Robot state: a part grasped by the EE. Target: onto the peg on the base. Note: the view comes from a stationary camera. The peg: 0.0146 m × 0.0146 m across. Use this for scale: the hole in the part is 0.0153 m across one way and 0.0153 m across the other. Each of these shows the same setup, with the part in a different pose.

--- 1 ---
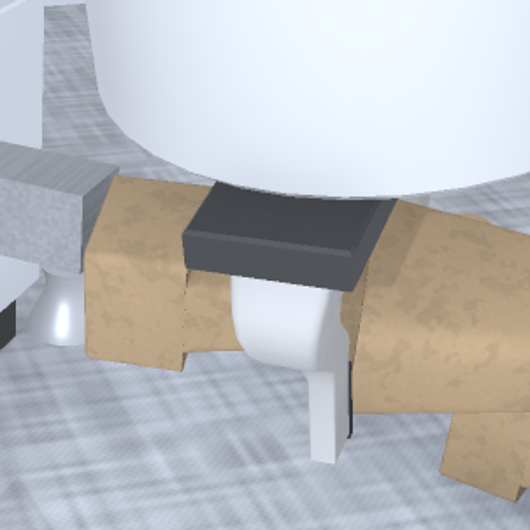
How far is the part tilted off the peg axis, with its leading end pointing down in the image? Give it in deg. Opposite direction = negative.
6
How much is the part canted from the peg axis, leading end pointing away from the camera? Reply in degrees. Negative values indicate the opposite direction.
-11
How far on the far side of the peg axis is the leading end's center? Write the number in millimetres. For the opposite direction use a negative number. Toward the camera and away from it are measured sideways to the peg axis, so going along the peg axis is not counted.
-2.1
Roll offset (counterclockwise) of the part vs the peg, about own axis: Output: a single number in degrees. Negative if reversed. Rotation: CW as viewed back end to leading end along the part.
12
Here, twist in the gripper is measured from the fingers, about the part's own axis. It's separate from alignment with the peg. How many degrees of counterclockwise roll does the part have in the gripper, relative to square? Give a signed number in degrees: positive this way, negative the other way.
0
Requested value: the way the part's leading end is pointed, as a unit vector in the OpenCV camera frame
[-0.96, -0.15, 0.22]
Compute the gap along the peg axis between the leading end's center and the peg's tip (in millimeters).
2.9 mm

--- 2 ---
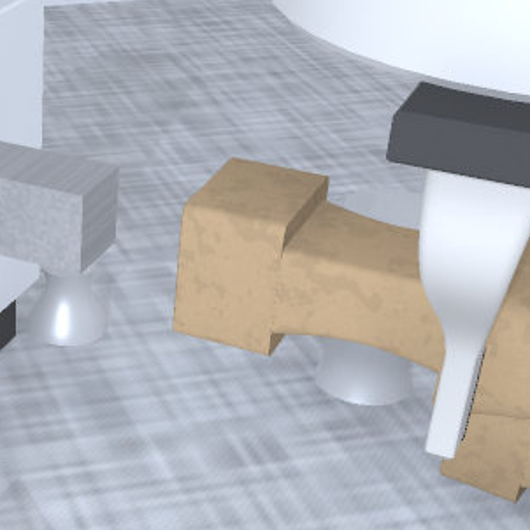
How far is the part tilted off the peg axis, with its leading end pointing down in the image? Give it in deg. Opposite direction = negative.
0
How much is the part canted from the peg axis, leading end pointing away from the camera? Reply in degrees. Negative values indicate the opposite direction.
0
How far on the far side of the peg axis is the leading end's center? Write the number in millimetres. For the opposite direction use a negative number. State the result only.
0.0
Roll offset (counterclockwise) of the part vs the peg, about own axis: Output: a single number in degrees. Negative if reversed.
0
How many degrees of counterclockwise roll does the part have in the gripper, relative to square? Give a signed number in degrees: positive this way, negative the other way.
0
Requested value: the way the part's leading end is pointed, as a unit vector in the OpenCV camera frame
[-0.88, -0.27, 0.39]
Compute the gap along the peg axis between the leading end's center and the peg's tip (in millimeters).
19.1 mm

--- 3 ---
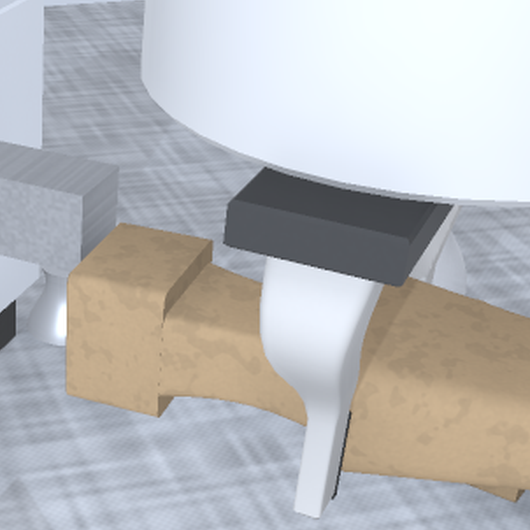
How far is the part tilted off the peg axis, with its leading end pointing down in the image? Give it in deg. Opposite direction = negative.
2
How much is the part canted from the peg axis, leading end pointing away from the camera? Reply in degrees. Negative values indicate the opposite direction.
-1
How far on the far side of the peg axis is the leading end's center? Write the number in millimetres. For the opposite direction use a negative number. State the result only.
-2.8
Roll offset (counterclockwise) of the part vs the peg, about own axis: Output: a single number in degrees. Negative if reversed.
0
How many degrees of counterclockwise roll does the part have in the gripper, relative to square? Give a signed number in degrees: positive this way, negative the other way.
0
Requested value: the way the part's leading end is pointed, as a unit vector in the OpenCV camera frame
[-0.90, -0.24, 0.37]
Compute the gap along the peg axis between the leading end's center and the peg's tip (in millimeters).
3.9 mm
